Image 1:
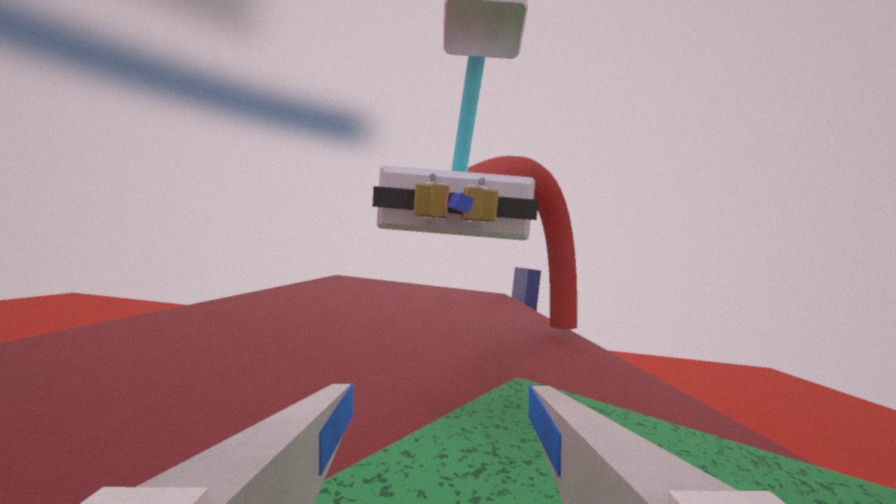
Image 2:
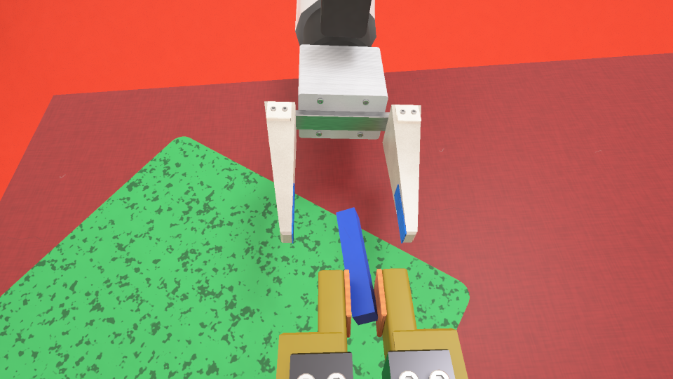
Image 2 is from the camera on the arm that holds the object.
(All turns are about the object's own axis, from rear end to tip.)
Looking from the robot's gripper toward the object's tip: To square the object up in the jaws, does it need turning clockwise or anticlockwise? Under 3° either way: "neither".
clockwise
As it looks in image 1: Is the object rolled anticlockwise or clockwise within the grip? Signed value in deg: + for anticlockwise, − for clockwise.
-17
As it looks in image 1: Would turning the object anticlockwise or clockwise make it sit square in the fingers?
anticlockwise
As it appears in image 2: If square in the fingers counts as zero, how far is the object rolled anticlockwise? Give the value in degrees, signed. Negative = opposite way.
17
